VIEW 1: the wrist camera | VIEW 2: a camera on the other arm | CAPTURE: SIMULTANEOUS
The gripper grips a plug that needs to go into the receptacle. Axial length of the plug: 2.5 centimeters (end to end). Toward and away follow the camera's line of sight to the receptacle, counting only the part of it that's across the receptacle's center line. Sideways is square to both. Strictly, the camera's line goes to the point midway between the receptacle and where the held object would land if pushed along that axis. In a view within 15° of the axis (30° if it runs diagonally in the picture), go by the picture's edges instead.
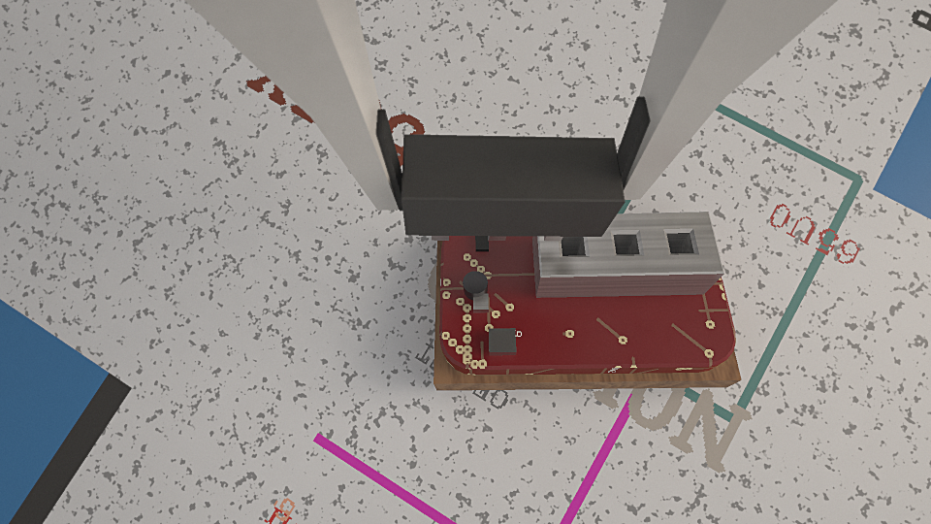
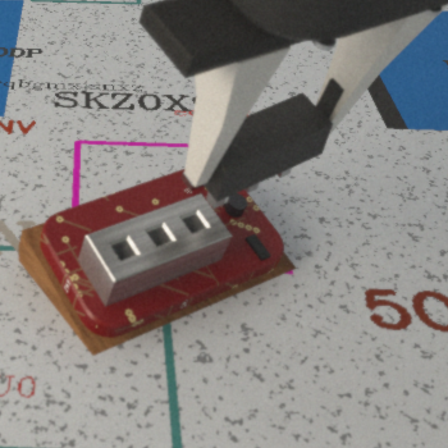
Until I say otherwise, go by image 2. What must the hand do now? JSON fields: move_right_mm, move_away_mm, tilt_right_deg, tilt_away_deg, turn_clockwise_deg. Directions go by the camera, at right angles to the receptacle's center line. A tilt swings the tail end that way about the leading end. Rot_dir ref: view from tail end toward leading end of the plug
{"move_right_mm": -17.1, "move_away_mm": -24.0, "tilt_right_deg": 5, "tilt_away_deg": 3, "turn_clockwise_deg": 1}
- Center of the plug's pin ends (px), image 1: (496, 233)
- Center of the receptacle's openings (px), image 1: (627, 242)
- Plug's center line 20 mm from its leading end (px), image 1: (508, 182)
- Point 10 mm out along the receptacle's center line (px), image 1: (638, 220)
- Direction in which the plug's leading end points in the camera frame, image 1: [-0.05, 0.40, 0.92]
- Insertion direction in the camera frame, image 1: [0.05, 0.44, 0.90]
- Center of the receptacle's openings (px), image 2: (160, 234)
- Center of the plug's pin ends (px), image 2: (248, 186)
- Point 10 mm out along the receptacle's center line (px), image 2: (168, 213)
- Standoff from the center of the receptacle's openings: 7.3 mm
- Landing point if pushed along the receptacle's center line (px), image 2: (241, 201)
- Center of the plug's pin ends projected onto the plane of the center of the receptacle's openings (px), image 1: (496, 248)
